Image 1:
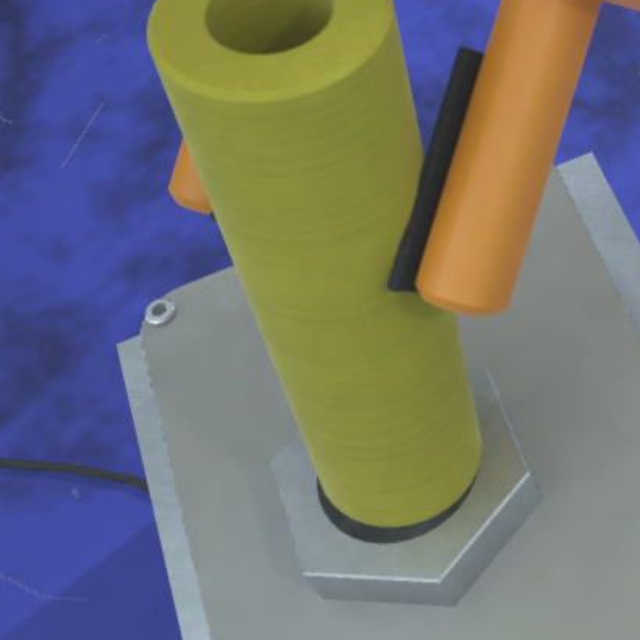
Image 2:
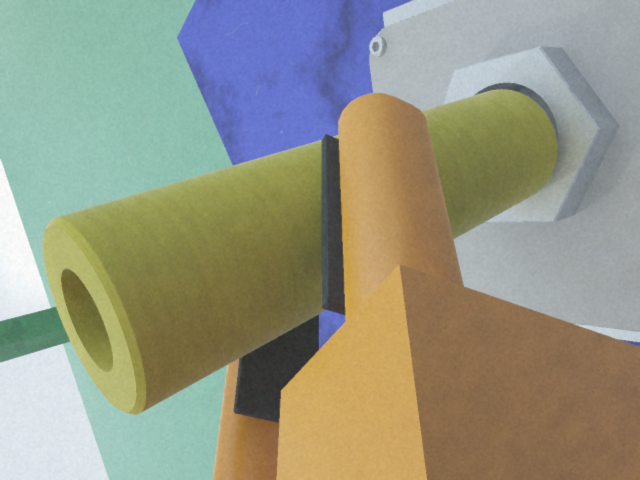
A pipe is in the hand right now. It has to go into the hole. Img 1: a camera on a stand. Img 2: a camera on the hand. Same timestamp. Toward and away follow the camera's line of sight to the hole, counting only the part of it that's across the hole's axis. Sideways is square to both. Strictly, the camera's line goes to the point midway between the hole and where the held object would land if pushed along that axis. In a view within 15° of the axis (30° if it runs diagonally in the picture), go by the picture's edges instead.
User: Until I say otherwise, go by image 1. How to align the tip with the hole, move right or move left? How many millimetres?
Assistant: Left, 1.4 mm

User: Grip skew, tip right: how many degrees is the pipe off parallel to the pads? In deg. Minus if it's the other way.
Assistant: -7

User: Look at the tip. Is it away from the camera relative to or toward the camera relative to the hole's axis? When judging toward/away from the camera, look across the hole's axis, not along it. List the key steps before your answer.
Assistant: Image 1: tip at (400, 453), hole at (398, 466)
Image 2: tip at (501, 147), hole at (501, 142)
Let g be the gap along the axis, d the offset away from image 1's camera, and s the offset to the right in image 1
s ≈ 1.4 mm
In image 1 it looks 1.7 mm out along the axis: 0.53 g + 0.85 d = 1.7
In image 2 it looks 0.1 mm out along the axis: 0.51 g - 0.85 d - 0.14 s = 0.1
Solving: g = 1.9 mm, d = 0.8 mm
Answer: Away

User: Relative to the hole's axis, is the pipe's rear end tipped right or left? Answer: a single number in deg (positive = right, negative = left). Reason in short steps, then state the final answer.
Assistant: Tip at (400, 453)
50 mm back along its center line: (350, 284)
If it were straight, that would be at (305, 297)
The difference has a component of 45.1 px right
At about 7.07 px/mm, that's 45.1 / 7.07 = 6.4 mm
Its rear end leans asin(6.4 / 50) = 7° that way, so its tip points left
Answer: 7
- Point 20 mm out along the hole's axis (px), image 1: (364, 411)
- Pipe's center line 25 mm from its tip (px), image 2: (441, 172)
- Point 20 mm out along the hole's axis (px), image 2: (454, 149)
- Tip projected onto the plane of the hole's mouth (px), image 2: (505, 146)
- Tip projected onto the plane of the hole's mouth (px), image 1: (403, 458)

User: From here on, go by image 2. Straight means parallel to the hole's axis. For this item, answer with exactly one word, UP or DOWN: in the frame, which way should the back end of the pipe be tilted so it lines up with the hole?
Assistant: UP
